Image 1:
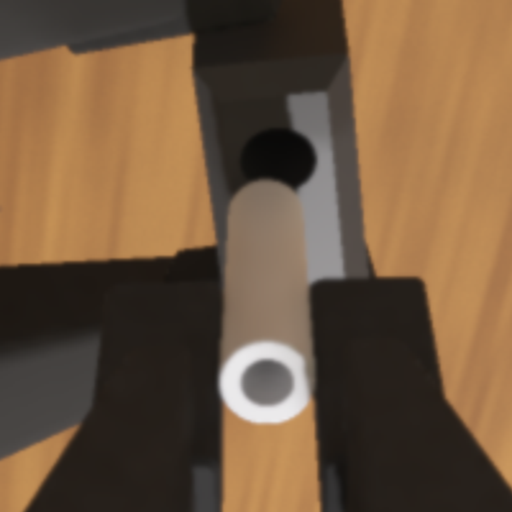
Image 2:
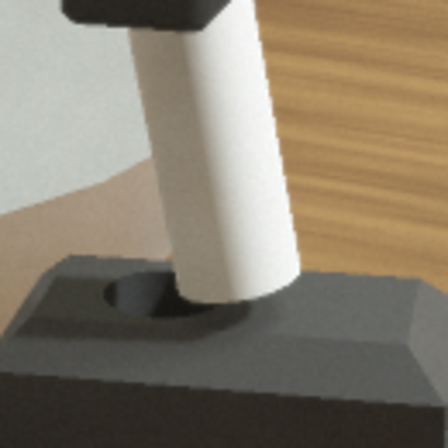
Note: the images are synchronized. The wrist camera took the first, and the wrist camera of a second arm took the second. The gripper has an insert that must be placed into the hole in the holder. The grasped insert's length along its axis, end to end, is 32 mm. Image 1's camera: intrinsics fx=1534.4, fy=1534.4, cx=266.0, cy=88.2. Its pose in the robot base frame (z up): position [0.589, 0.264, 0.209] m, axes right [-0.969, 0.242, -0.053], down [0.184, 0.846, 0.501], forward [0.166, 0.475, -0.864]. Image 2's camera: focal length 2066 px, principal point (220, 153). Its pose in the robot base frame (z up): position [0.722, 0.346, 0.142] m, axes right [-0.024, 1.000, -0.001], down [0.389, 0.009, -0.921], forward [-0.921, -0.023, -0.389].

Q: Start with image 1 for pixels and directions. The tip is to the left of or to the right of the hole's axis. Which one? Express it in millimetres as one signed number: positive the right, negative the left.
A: -1.4

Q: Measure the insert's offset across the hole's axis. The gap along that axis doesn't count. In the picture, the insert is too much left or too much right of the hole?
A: Too much left

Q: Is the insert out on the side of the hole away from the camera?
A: Yes

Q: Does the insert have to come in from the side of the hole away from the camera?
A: Yes

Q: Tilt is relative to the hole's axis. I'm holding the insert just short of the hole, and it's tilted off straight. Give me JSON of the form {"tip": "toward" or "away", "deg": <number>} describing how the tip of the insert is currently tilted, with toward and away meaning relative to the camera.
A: {"tip": "away", "deg": 11}
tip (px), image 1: (266, 215)
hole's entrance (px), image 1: (278, 160)
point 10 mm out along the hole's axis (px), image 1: (281, 220)
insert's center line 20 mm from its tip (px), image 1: (266, 311)
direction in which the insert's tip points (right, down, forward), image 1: [0.00, -0.32, 0.95]
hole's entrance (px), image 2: (164, 293)
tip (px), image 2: (239, 278)
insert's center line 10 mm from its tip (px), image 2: (208, 114)
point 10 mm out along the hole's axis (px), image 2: (164, 133)
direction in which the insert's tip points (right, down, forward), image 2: [0.18, 0.94, 0.28]
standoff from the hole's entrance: 2.0 mm
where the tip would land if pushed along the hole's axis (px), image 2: (238, 310)
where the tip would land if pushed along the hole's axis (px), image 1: (265, 203)

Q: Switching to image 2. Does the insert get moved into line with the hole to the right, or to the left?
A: left

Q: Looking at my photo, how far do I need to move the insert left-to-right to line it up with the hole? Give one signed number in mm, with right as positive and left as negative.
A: -4.4 mm
